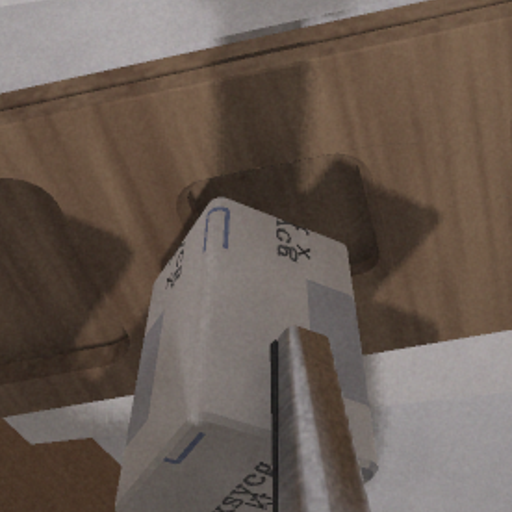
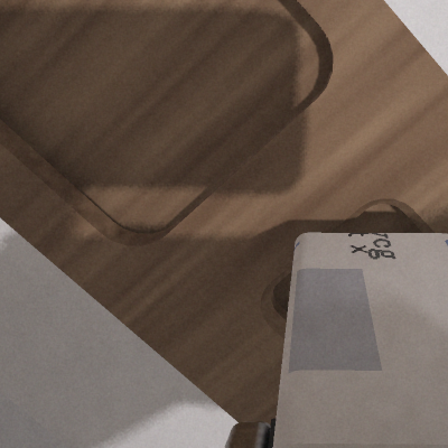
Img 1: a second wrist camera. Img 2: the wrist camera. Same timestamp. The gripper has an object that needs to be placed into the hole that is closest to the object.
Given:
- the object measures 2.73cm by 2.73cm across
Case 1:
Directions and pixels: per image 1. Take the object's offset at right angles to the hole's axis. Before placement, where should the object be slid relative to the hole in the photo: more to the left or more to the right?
It should be slid more to the right.

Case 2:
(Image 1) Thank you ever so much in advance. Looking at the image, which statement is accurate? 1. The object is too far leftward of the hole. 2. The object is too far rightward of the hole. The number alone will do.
1

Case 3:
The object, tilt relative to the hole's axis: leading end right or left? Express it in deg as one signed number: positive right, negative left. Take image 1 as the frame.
0

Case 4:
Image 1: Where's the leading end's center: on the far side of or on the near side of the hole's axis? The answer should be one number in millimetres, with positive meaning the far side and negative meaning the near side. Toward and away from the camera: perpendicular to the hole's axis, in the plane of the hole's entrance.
-1

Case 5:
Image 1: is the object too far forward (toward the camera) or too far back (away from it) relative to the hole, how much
too far forward, 1 mm

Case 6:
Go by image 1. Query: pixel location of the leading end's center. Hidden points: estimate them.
(248, 265)

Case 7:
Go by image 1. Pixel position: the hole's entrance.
(287, 237)

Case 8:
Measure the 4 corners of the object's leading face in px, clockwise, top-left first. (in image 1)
(217, 194), (346, 244), (276, 326), (154, 285)

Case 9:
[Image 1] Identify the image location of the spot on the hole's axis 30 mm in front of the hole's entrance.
(295, 402)

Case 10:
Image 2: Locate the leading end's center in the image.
(372, 301)

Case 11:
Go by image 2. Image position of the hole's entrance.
(378, 308)

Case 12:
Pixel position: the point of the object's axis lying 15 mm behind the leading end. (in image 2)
(388, 377)

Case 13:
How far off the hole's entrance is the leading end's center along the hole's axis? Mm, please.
7 mm

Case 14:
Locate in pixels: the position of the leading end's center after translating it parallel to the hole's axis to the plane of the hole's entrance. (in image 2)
(367, 276)

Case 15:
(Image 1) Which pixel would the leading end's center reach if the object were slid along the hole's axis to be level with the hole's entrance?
(249, 233)

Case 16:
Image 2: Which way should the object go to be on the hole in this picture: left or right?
right

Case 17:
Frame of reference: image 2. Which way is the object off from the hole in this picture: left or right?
left
